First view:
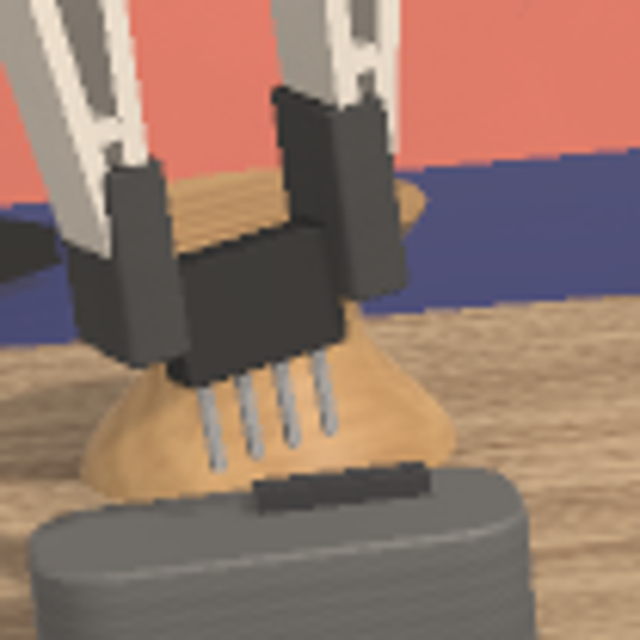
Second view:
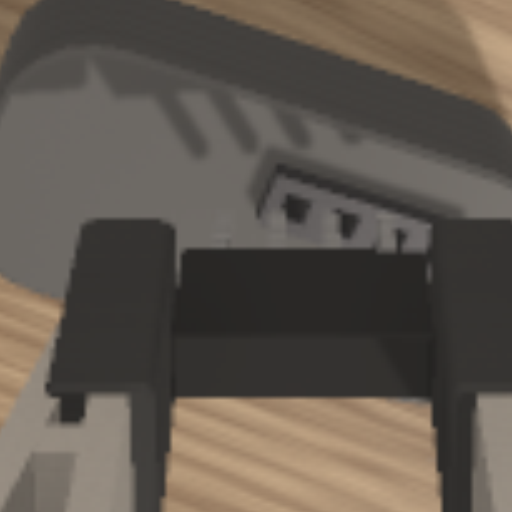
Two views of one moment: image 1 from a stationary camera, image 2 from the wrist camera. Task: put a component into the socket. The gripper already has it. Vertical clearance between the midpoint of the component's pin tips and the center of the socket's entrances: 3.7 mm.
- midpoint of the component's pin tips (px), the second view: [304, 219]
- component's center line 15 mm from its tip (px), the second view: [303, 299]
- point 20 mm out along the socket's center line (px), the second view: [390, 343]
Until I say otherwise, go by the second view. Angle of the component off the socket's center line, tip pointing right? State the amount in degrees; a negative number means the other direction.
4.3
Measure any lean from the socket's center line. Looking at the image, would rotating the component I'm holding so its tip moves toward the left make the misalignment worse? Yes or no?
No
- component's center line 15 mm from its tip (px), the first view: [254, 332]
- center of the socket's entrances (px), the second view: [367, 232]
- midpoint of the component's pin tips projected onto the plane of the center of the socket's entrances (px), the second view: [302, 200]
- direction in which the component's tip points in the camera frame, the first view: [0.14, 0.94, 0.32]
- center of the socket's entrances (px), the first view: [340, 476]
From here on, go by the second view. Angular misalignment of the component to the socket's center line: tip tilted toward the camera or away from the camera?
away
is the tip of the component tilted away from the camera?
yes
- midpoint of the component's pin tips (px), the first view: [275, 451]
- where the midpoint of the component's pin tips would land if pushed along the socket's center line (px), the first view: [278, 481]
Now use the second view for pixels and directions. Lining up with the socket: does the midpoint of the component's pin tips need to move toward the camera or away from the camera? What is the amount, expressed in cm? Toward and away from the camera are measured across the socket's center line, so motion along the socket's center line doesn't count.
away, 0.47 cm
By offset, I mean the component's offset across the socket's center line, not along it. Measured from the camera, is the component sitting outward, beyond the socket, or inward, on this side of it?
Inward
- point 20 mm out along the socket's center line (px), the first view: [325, 315]
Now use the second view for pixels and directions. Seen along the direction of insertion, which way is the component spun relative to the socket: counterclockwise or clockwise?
It's spun counterclockwise.
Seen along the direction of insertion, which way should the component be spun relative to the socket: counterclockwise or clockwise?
It should be spun clockwise.
